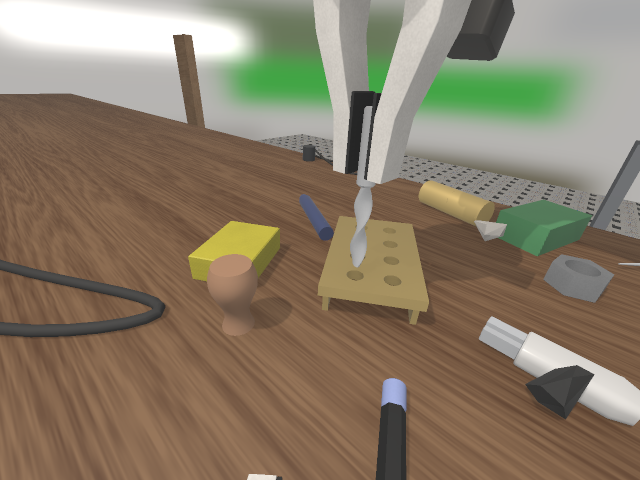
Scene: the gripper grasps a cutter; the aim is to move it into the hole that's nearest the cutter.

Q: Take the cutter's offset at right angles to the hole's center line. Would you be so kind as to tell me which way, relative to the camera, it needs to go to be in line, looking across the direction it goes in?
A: Toward the camera
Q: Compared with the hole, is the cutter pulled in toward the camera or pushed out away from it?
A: Pushed out
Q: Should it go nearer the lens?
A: Yes
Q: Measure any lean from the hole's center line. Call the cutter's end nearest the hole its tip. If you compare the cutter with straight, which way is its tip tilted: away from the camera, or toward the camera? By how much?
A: Toward the camera, 4 degrees
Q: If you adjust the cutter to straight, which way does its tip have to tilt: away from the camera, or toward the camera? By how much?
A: Away from the camera, 4 degrees
